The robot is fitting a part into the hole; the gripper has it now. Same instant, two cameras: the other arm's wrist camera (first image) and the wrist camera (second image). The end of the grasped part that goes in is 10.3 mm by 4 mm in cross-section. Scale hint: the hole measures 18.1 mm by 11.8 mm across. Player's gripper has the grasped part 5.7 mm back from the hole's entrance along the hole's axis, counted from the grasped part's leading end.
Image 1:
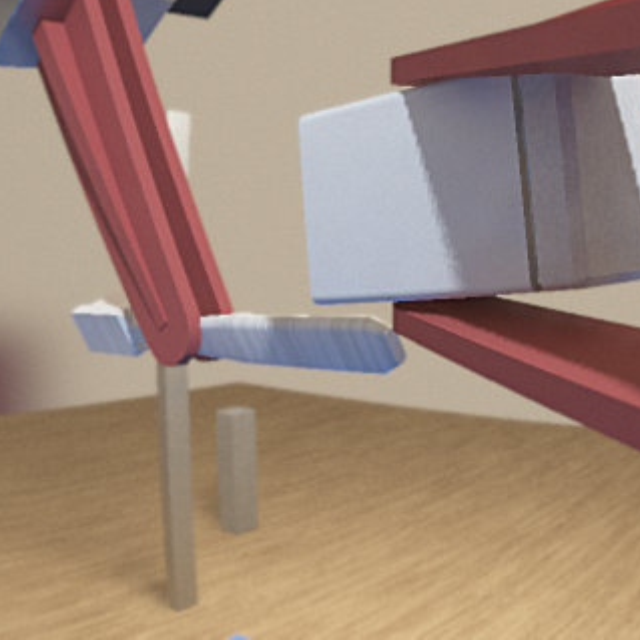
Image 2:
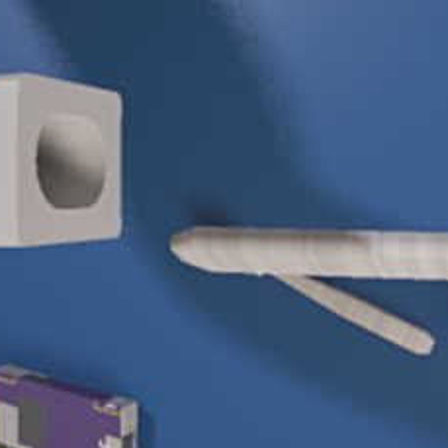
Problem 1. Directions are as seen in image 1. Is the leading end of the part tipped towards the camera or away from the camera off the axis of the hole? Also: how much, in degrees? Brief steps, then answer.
Leading end at [396, 345]
50 mm back along its center line: [215, 337]
If it were straight, that would be at [210, 345]
The difference has a component of 5.3 px away from the camera
At about 4.12 px/mm, that's 5.3 / 4.12 = 1.3 mm
Its rear end leans asin(1.3 / 50) = 1° that way, so its leading end points towards the camera
Answer: 1° towards
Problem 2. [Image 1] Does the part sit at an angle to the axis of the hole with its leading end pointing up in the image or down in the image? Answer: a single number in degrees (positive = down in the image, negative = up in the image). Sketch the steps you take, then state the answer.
Leading end at [396, 345]
50 mm back along its center line: [215, 337]
If it were straight, that would be at [210, 345]
The difference has a component of 7.1 px up in the image
At about 5.09 px/mm, that's 7.1 / 5.09 = 1.4 mm
Its rear end leans asin(1.4 / 50) = 2° that way, so its leading end points down in the image
Answer: 2
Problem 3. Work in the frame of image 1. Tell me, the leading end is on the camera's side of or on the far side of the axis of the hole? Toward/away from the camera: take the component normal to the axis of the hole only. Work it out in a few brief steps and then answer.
Image 1: leading end at [396, 345], hole at [356, 209]
Image 2: leading end at [179, 248], hole at [73, 162]
Let g be the gap along the axis, d the offset away from image 1's camera, and s the offset downward in image 1
s ≈ 20.9 mm
In image 1 it looks -2.9 mm out along the axis: 0.71 g - 0.7 d + 0.08 s = -2.9
In image 2 it looks 13.0 mm across the axis (down is positive): 1.0 d + 0.04 s = 13.0
Solving: g = 5.6 mm, d = 12.2 mm
Answer: far side
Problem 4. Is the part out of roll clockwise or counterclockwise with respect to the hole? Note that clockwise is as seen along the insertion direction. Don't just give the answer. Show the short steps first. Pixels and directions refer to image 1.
Across its leading end, its midline runs from [389, 329] to [403, 362]
Matched to the hole, that would run from [395, 326] to [398, 365]
So it's rolled about 26° clockwise
Answer: clockwise
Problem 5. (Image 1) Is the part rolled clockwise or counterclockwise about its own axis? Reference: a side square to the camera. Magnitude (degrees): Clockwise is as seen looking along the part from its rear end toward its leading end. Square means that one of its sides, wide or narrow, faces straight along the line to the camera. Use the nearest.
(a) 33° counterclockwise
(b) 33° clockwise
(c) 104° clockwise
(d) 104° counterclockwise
b
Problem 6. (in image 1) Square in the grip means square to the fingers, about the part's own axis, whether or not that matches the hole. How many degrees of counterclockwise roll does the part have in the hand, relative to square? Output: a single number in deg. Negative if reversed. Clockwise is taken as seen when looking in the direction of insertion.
-25
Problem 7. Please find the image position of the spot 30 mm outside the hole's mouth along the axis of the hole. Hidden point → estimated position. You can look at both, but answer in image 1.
[231, 227]
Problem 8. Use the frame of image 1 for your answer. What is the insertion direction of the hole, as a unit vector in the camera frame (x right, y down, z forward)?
[0.77, -0.16, -0.61]
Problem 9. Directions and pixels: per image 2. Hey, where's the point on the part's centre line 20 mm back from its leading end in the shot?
[306, 252]
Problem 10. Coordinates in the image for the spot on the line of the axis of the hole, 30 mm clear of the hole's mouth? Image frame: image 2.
[290, 156]
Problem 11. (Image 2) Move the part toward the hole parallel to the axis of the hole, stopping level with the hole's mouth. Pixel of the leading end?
[145, 248]
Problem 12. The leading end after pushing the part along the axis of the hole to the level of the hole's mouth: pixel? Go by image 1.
[424, 345]
